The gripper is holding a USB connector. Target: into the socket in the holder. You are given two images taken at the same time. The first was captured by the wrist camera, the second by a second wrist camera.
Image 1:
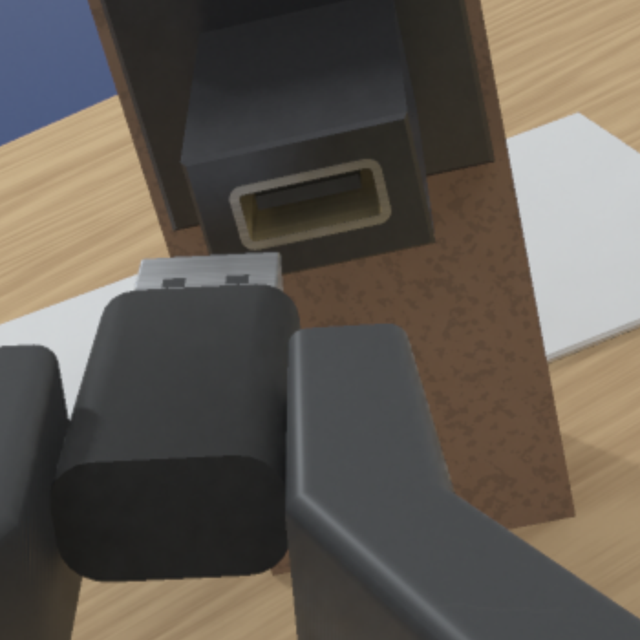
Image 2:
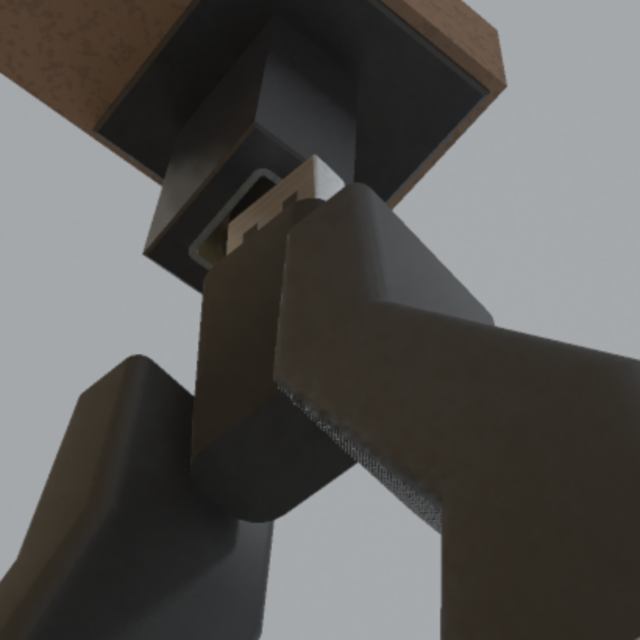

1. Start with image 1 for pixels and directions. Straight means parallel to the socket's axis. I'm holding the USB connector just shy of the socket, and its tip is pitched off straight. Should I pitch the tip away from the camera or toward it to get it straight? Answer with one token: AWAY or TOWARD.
TOWARD

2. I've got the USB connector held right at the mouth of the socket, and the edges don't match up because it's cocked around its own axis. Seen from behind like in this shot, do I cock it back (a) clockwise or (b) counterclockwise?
b

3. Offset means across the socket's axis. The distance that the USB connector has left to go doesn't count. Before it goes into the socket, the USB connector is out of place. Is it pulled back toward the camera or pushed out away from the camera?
Pushed out

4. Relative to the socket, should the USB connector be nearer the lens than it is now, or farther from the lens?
Nearer

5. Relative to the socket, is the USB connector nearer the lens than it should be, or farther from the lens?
Farther

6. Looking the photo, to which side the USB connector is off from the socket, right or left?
Left

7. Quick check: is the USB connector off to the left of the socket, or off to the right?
It's off to the left.

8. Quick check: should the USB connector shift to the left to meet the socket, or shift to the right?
It should shift to the right.

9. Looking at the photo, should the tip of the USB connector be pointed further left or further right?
It should be pointed further left.

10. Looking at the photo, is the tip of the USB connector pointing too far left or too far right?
It's pointing too far right.
